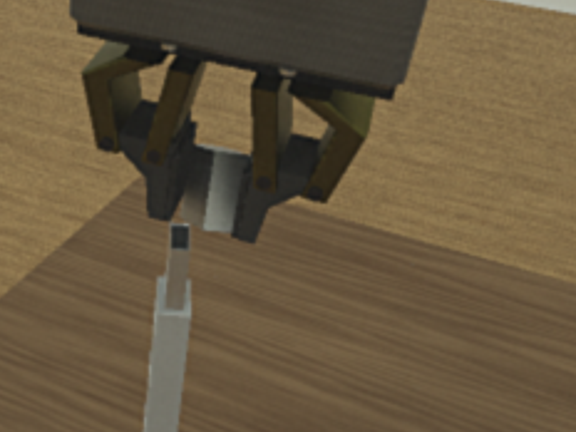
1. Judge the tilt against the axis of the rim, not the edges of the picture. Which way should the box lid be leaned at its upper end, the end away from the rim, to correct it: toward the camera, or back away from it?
Toward the camera
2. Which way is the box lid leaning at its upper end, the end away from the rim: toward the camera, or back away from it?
Back away from it
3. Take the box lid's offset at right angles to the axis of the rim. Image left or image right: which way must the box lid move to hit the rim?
Image left
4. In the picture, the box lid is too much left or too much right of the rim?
Too much right
